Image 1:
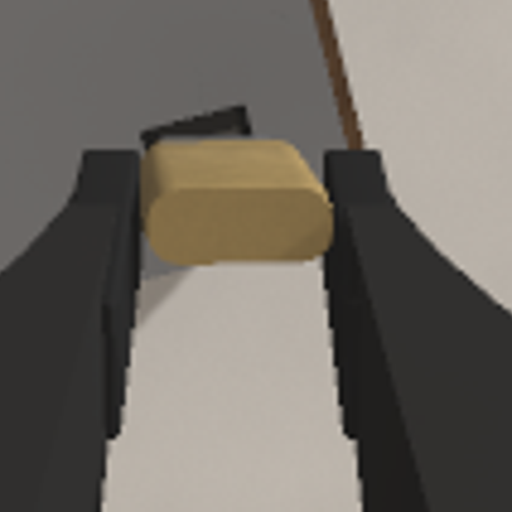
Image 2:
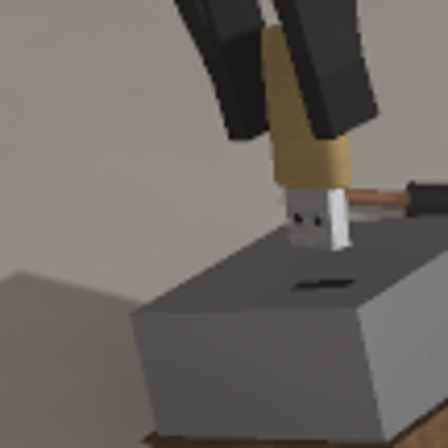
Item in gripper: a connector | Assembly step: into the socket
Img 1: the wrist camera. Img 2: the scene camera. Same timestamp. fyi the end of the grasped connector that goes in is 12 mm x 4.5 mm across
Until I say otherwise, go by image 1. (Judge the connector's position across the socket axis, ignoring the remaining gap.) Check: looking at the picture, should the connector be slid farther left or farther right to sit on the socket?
Farther left
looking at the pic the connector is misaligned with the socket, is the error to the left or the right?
to the right
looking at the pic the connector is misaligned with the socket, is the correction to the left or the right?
to the left
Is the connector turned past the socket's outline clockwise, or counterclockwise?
clockwise
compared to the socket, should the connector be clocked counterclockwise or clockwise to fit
counterclockwise
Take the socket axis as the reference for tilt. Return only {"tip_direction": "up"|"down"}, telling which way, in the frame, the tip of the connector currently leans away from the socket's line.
{"tip_direction": "down"}
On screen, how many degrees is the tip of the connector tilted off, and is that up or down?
6°, down
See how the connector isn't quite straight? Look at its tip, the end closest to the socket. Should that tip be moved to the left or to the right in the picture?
Right
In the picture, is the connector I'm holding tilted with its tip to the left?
Yes
